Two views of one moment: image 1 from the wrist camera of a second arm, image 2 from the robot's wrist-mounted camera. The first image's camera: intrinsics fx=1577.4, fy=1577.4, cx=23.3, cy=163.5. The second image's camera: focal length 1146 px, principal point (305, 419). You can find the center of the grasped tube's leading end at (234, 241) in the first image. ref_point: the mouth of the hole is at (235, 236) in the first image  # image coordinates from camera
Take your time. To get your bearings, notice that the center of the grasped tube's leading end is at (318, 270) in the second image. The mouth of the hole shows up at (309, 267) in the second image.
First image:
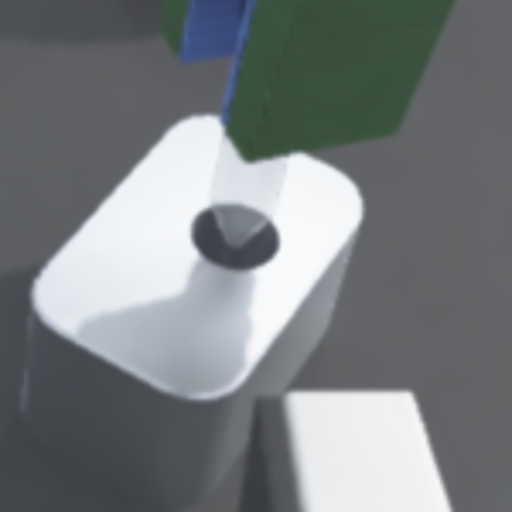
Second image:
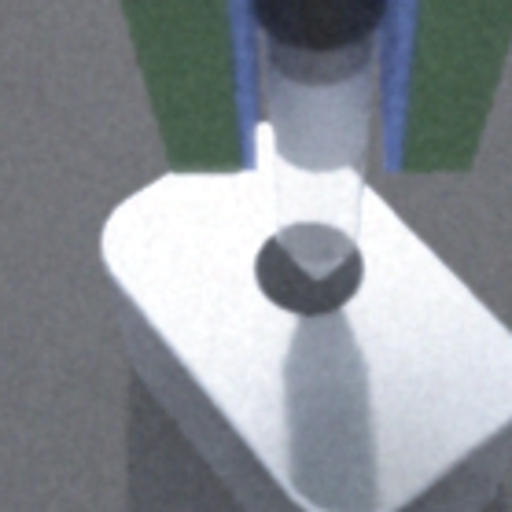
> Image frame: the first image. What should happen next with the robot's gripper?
It's lined up and straight, so guide it straight in.
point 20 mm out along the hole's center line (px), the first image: (259, 129)
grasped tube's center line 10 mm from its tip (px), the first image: (246, 189)
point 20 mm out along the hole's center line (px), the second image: (308, 150)
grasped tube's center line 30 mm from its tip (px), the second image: (319, 80)
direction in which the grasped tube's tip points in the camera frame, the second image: [0.01, 0.43, 0.90]
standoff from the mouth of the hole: 0.2 mm
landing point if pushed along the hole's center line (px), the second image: (318, 271)
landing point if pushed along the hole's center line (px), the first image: (234, 242)
